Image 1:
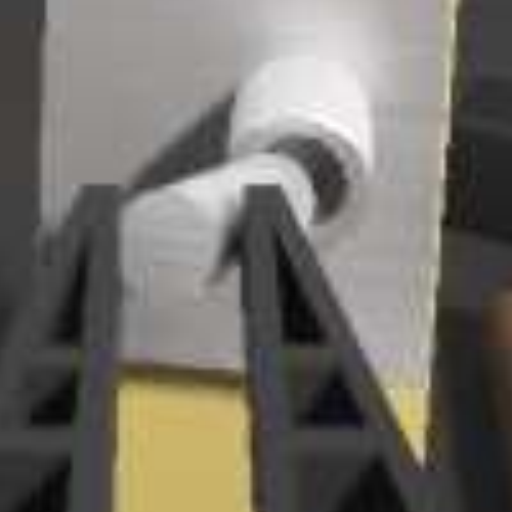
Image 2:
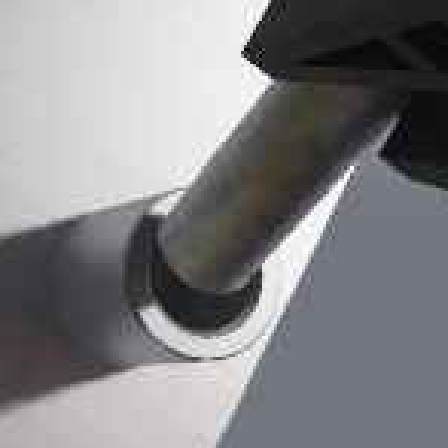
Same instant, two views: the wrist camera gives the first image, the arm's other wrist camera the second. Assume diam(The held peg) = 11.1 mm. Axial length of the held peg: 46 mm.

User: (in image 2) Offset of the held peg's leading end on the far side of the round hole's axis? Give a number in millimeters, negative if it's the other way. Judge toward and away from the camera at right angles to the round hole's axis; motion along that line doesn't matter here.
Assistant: -2

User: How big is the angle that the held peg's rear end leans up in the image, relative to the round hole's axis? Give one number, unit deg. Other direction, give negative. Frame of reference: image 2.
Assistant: 23

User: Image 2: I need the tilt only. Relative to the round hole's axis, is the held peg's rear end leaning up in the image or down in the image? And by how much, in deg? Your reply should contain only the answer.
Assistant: 23° up

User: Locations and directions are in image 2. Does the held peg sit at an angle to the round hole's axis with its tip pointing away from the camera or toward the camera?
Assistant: toward

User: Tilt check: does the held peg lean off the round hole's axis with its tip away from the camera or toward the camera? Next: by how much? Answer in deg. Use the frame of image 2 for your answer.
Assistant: 4° toward
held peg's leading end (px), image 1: (271, 198)
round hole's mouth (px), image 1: (297, 186)
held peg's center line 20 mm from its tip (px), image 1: (231, 216)
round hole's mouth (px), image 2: (205, 272)
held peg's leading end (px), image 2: (206, 247)
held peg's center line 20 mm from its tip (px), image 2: (289, 149)
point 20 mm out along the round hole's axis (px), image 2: (299, 255)
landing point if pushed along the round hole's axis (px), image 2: (184, 252)
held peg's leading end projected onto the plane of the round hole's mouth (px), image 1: (273, 179)
